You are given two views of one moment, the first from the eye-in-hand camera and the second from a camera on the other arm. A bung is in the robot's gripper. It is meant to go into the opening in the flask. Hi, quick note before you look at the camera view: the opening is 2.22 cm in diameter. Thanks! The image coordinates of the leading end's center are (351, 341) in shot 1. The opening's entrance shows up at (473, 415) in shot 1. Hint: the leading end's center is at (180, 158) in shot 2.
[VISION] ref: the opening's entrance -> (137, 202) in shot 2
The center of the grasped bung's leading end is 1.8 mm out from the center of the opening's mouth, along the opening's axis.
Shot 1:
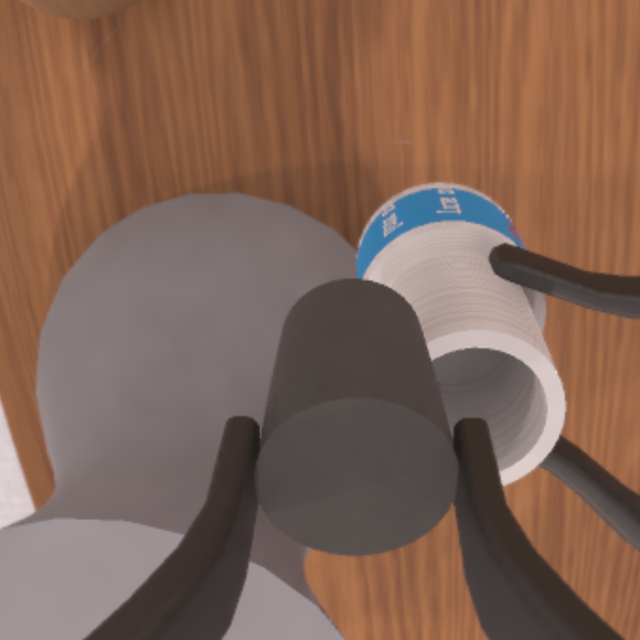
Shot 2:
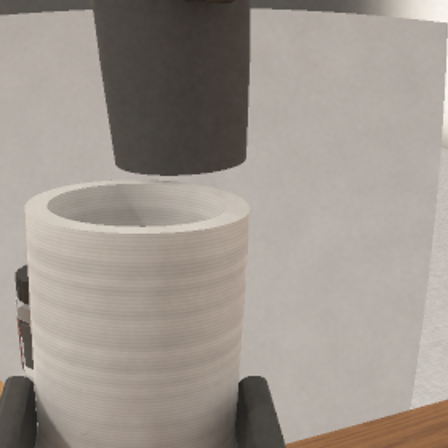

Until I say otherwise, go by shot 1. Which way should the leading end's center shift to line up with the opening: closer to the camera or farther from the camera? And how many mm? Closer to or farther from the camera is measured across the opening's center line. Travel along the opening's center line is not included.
Farther, 15.0 mm
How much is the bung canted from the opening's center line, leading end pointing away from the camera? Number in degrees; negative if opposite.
-5
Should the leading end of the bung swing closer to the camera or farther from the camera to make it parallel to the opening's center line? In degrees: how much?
Farther, 5°
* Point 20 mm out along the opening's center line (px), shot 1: (489, 494)
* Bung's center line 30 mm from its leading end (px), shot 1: (356, 481)
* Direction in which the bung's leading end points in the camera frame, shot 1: [-0.03, -0.60, 0.80]
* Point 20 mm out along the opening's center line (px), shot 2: (138, 41)
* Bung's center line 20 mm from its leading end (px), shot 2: (173, 26)
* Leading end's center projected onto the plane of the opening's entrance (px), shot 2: (180, 170)
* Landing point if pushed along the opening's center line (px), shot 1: (352, 335)
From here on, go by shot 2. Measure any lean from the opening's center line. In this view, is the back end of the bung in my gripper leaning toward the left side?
Yes
